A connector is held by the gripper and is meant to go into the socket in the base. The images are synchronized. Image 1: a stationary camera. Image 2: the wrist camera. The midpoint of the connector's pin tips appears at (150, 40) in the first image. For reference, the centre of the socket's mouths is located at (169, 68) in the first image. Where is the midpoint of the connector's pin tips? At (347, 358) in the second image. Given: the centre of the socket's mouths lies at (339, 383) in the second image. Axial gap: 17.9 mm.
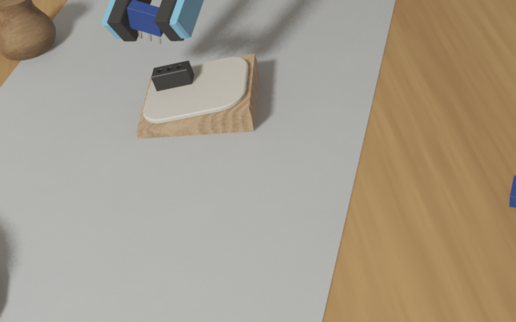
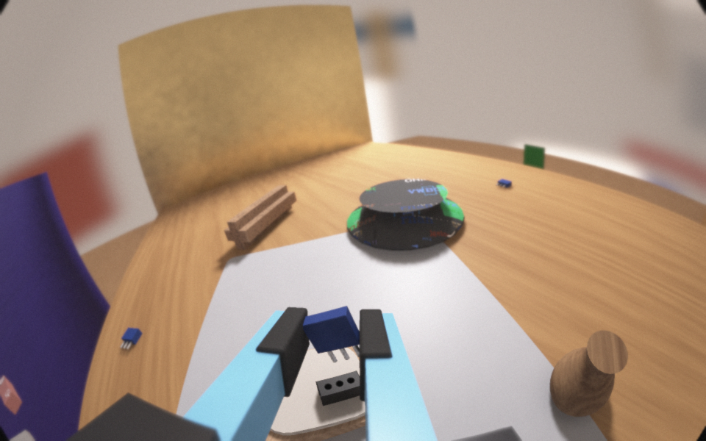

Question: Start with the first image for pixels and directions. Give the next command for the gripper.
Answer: Tilt the connector's rear end 10° to the left and 20° away from the viewer, pivoting on its tip. Roll it 21° anticlockwise, as seen from its rear end. Shift the connector 3.7 mm to the right and 1.5 mm toward the viewer. Then push it straight in.
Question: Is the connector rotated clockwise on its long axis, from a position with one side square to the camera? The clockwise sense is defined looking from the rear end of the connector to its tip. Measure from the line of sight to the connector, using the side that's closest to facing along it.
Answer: yes
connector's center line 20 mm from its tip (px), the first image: (145, 10)
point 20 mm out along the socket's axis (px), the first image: (156, 34)
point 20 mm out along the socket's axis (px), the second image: (337, 357)
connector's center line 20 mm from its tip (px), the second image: (326, 319)
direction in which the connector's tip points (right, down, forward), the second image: [0.35, 0.91, 0.22]
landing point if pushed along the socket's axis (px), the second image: (348, 381)
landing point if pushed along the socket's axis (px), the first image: (162, 69)
